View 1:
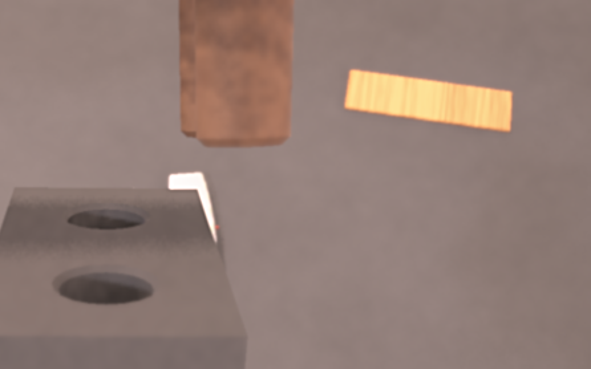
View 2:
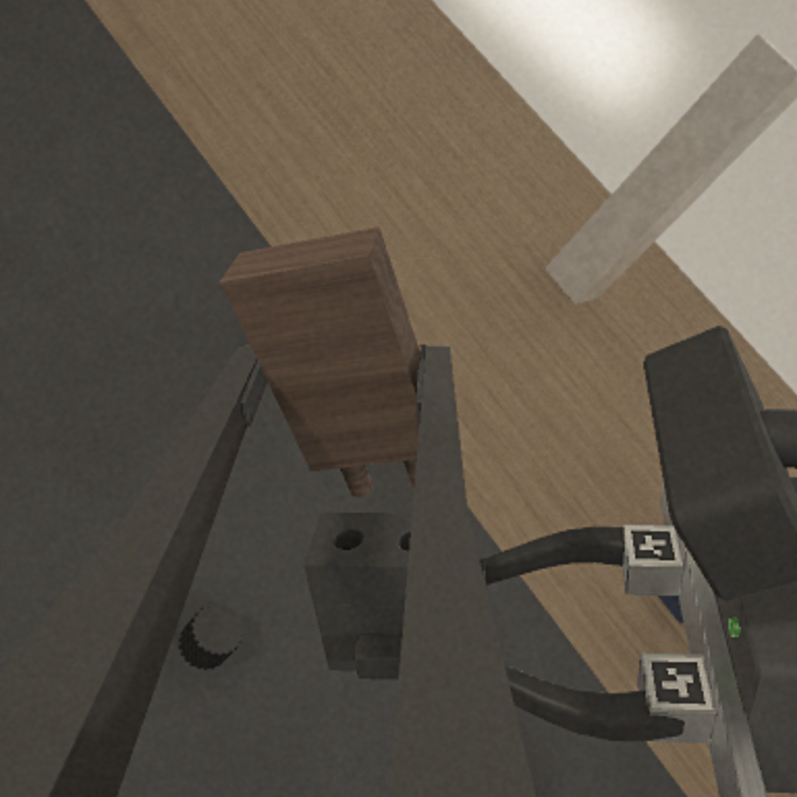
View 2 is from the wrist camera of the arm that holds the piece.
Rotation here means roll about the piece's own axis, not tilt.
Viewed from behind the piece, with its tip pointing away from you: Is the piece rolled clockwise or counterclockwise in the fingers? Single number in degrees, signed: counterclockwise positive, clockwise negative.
-5
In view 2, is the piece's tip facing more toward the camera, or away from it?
Away
